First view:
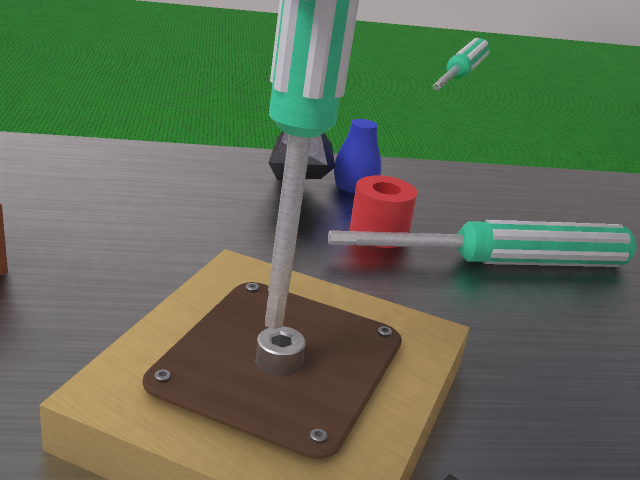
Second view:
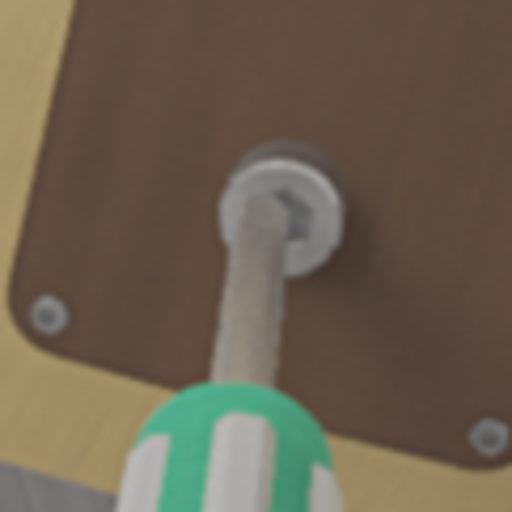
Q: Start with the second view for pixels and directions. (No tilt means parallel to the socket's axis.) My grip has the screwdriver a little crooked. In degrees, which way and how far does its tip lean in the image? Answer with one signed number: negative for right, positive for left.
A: 4°
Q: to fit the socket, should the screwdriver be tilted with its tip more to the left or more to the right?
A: right
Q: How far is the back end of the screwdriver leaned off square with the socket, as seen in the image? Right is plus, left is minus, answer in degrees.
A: 4°
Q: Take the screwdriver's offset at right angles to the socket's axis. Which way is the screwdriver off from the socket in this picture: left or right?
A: left
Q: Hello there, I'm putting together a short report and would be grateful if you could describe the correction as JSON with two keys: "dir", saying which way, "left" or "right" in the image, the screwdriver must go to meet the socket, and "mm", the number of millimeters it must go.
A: {"dir": "right", "mm": 1.8}
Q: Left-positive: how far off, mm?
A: 1.8 mm
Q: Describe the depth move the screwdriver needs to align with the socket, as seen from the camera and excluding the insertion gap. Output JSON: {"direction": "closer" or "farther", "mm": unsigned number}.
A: {"direction": "farther", "mm": 1.9}
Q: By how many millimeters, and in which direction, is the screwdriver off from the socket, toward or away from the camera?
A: 1.9 mm toward the camera
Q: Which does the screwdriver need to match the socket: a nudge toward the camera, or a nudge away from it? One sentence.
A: It needs a nudge away from the camera.
